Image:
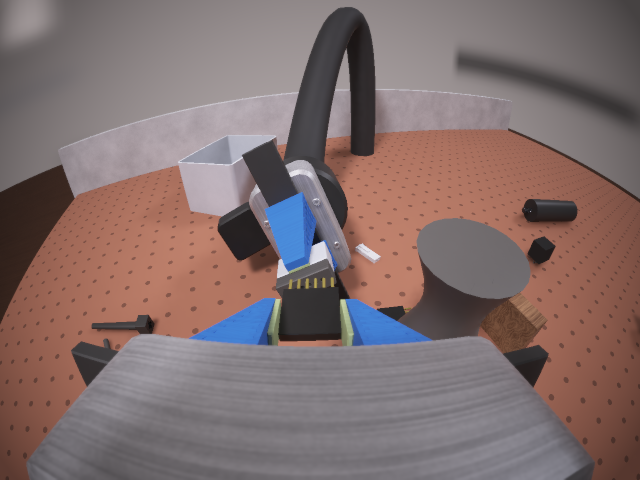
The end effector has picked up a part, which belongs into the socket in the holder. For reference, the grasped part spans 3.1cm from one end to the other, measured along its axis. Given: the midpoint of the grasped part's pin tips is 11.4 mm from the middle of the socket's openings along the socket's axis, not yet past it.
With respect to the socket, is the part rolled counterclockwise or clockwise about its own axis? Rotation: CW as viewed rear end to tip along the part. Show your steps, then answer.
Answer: Across its tip, its midline runs from (290, 280) to (333, 278)
Matched to the socket, that would run from (292, 285) to (331, 273)
So it's rolled about 20° clockwise
Answer: clockwise
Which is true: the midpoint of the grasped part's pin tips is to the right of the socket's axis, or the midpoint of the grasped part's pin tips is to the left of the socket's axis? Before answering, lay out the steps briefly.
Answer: Tip at (311, 279), socket at (306, 286)
Gap along the axis ≈ 11.4 mm
Pushed straight in, it lands at (310, 265)
Its miss has a component of 5.6 px right
Scale that way ≈ 2.13 px/mm
Offset = 5.6 / 2.13 = 2.6 mm
Answer: right
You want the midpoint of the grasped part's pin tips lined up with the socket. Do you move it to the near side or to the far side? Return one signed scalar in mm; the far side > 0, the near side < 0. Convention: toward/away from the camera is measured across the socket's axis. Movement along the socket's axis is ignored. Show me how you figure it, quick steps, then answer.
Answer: Tip at (311, 279), socket at (306, 286)
Gap along the axis ≈ 11.4 mm
Pushed straight in, it lands at (310, 265)
Its miss has a component of 20.5 px to the near side
Scale that way ≈ 1.76 px/mm
Offset = 20.5 / 1.76 = 11.6 mm
Answer: +11.6
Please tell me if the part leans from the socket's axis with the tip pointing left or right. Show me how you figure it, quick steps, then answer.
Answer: Tip at (311, 279)
30 mm back along its center line: (309, 336)
If it were straight, that would be at (315, 328)
The difference has a component of 6.0 px left
At about 2.91 px/mm, that's 6.0 / 2.91 = 2.1 mm
Its rear end leans asin(2.1 / 30) = 4° that way, so its tip points right
Answer: right
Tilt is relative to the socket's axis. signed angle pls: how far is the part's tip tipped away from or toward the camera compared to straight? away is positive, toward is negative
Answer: -8°
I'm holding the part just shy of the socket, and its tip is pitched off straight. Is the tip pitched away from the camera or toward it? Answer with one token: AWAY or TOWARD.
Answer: TOWARD
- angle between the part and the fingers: 20°
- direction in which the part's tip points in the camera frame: [0.01, -0.55, 0.84]
